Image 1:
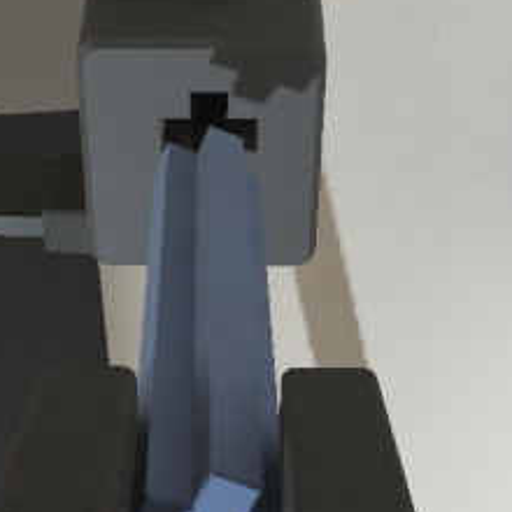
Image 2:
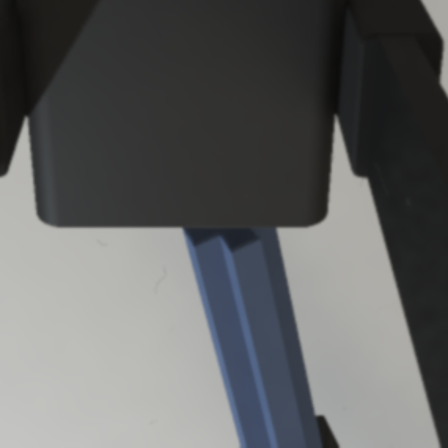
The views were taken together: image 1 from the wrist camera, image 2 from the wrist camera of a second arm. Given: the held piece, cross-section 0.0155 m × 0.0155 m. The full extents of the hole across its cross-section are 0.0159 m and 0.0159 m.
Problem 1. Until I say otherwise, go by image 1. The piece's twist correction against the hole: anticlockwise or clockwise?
The twist correction is anticlockwise.

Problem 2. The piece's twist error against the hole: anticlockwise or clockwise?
The twist error is clockwise.

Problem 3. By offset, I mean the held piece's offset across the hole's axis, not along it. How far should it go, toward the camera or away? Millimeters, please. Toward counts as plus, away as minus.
-2 mm

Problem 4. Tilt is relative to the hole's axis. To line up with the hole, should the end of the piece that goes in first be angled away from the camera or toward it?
toward

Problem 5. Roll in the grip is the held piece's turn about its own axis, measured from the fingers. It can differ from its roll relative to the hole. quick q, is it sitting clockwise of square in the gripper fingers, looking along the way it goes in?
yes

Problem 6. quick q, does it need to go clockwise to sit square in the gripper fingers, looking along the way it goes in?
no
